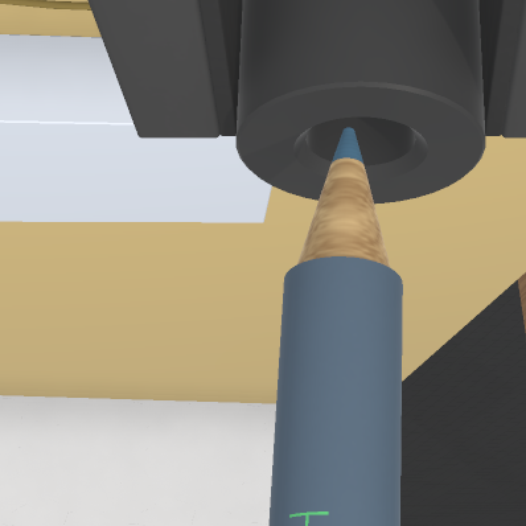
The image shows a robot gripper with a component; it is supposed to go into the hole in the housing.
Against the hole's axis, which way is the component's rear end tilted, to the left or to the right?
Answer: Left
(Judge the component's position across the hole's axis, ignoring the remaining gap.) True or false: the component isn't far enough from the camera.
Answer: True
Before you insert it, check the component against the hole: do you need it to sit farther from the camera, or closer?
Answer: Farther
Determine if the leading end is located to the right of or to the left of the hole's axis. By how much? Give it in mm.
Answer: Left, 1 mm
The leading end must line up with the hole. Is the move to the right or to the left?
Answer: Right
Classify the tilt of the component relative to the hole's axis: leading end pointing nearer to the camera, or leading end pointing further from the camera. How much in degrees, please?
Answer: Further, 3°
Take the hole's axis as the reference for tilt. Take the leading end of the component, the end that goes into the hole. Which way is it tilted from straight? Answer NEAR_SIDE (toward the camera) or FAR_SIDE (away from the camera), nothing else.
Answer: FAR_SIDE
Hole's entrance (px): [360, 150]
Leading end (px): [348, 130]
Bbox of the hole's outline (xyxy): [306, 123, 415, 176]
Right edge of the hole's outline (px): [415, 151]
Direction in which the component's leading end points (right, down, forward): [0.03, -0.89, 0.46]
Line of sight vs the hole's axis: 61°
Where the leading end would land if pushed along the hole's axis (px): [348, 114]
